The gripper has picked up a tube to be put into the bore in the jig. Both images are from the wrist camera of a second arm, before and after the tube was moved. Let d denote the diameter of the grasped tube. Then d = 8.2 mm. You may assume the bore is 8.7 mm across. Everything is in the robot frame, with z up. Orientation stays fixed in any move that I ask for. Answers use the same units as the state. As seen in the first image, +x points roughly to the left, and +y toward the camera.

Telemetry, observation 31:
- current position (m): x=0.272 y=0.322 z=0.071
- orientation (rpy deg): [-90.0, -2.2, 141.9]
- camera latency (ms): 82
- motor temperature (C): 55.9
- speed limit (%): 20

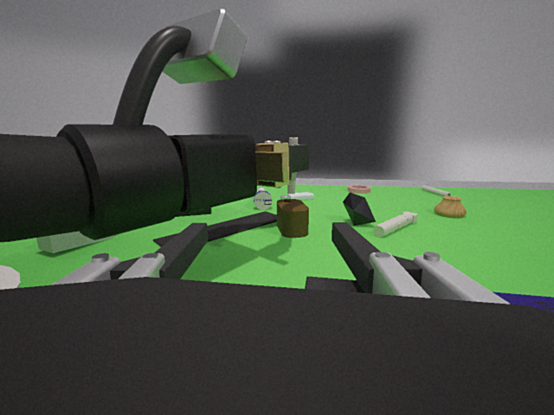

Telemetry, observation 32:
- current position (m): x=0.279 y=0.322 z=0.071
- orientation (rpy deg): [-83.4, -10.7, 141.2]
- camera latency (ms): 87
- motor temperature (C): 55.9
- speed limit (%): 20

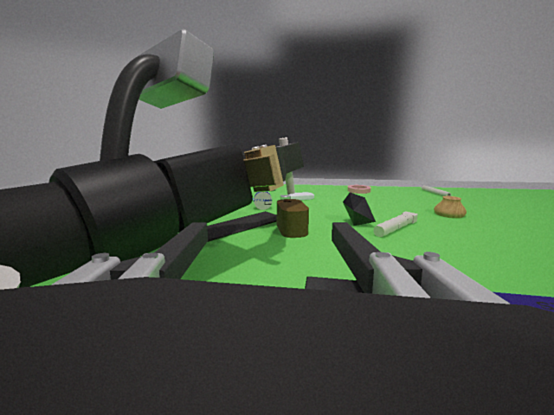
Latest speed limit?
20%

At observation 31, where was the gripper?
x=0.272 y=0.322 z=0.071
